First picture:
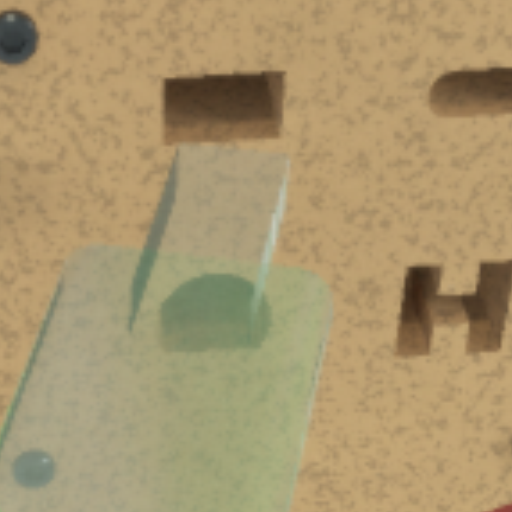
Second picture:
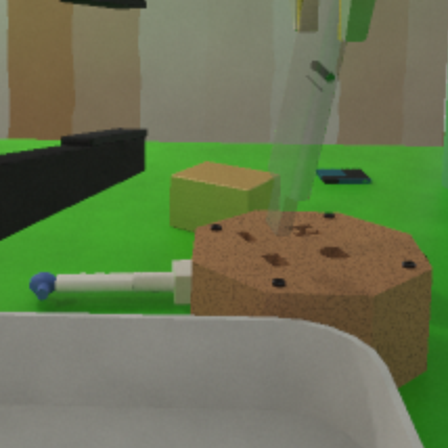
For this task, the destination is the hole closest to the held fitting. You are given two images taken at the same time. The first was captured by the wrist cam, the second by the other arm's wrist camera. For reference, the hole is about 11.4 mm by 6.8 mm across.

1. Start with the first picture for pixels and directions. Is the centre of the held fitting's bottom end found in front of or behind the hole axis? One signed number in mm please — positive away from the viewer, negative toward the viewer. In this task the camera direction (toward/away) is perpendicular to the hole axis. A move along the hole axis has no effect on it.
0.1

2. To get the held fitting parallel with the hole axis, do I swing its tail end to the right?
Yes

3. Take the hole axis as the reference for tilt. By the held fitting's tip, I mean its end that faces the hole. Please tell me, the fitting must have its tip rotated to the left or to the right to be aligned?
To the left.
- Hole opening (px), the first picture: (222, 108)
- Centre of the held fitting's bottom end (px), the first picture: (232, 173)
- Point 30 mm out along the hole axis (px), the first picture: (257, 285)
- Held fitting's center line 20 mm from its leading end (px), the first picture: (192, 307)
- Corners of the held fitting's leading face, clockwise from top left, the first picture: (182, 142), (288, 154), (282, 204), (179, 192)
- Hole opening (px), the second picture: (276, 260)
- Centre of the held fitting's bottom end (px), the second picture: (277, 228)
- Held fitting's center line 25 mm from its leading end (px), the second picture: (291, 166)
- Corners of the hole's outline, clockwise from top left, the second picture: (260, 255), (277, 253), (292, 265), (274, 267)
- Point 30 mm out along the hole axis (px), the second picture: (278, 178)
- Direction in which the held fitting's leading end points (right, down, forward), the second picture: [-0.15, 0.92, 0.36]
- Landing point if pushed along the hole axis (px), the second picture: (276, 260)
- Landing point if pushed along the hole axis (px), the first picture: (220, 110)

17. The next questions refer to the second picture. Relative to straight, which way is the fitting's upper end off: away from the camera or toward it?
Its upper end is off toward the camera.
